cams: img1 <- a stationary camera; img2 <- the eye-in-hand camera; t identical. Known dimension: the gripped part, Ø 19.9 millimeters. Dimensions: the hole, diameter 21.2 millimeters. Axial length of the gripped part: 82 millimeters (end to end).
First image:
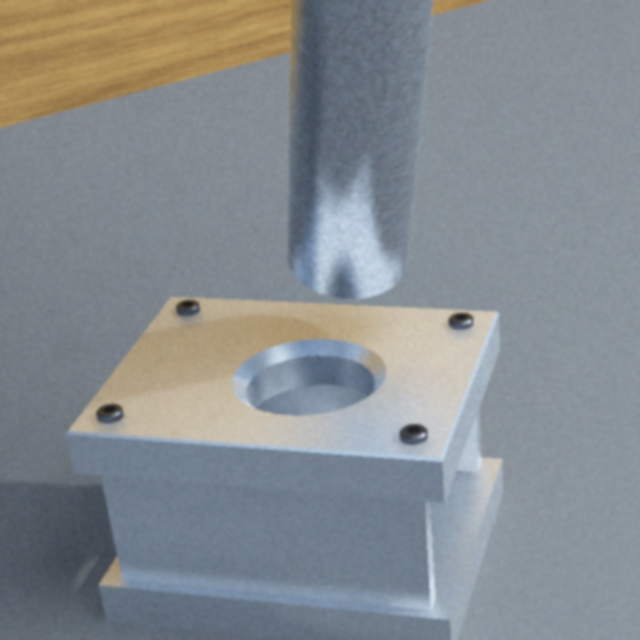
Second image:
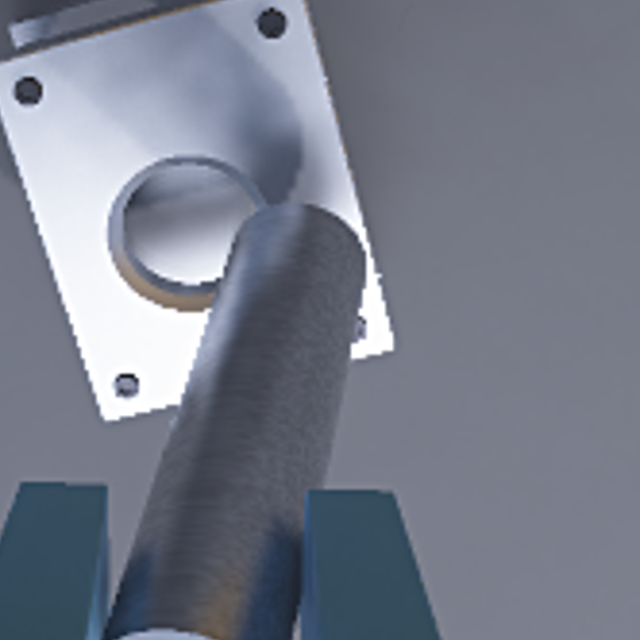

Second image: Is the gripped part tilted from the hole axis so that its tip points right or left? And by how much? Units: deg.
11 degrees right
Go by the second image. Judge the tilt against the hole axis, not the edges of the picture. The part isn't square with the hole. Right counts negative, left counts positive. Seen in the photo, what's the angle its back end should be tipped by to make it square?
-11°
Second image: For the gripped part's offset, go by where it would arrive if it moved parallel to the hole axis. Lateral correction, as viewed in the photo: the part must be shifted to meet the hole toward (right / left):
Left
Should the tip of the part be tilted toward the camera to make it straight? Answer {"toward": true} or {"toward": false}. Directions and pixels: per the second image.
{"toward": false}
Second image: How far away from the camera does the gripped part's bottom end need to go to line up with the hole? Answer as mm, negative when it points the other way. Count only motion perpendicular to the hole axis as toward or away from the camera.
0
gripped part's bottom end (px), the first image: (347, 257)
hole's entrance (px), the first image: (309, 375)
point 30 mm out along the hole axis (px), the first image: (290, 201)
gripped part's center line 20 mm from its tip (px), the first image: (353, 157)
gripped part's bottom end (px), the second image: (299, 262)
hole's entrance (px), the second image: (190, 235)
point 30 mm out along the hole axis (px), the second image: (185, 308)
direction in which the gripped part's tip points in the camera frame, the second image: [0.19, -0.67, 0.71]
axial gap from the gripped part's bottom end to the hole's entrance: 14 mm
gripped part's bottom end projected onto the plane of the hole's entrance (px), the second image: (295, 231)
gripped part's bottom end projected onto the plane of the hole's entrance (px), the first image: (354, 332)
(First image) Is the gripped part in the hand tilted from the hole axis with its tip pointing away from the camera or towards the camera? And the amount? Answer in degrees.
17 degrees away
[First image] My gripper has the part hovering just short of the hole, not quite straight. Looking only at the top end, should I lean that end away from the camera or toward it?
Away from the camera.
